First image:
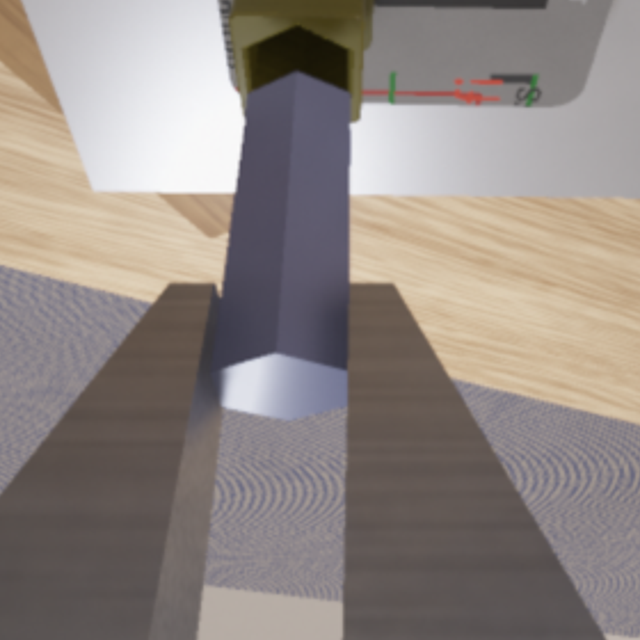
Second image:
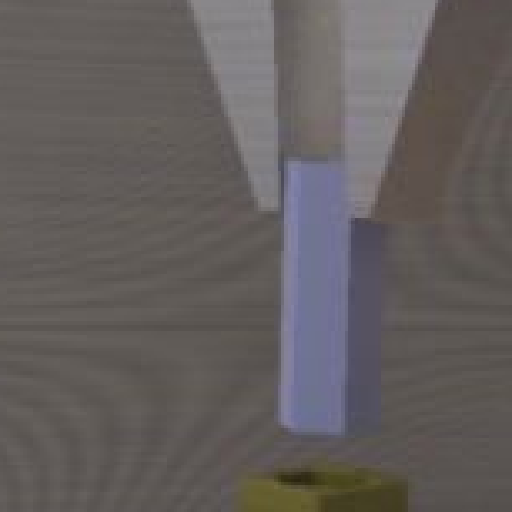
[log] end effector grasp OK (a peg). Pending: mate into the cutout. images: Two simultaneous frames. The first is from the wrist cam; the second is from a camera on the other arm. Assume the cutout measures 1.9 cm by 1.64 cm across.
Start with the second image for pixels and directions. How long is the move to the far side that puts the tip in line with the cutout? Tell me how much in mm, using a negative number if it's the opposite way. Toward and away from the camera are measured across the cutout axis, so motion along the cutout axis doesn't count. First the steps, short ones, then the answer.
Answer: The second image: tip at (329, 425), cutout at (325, 477)
The first image: tip at (300, 114), cutout at (299, 73)
Let g be the gap along the axis, d the offset away from the second image's camera, and s the offset to the right in the second image
s ≈ 0.4 mm
In the second image it looks 9.2 mm out along the axis: 0.98 g + 0.19 d = 9.2
In the first image it looks 0.8 mm across the axis (right is positive): -0.78 d + 0.63 s = 0.8
Solving: g = 9.5 mm, d = -0.7 mm
Answer: 0.7
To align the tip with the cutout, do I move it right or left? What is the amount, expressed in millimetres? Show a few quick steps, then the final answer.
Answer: Tip at (329, 425), cutout at (325, 477)
Gap along the axis ≈ 9.5 mm
Pushed straight in, it lands at (327, 478)
Its miss has a component of 2.3 px right
Scale that way ≈ 5.62 px/mm
Offset = 2.3 / 5.62 = 0.4 mm
Answer: left, 0.4 mm
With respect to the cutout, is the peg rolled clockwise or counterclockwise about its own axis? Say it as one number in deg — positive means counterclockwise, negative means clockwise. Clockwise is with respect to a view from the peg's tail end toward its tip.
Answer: 1
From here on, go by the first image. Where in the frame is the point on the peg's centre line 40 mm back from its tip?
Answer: (285, 346)
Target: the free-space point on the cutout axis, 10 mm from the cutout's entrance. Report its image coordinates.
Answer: (295, 116)
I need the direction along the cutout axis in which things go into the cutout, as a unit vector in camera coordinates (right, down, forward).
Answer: [0.00, -0.75, 0.66]
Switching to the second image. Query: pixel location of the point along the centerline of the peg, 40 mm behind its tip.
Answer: (336, 194)
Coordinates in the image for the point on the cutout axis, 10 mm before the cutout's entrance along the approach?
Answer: (326, 421)
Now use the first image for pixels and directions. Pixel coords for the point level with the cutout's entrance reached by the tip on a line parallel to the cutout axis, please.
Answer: (303, 74)
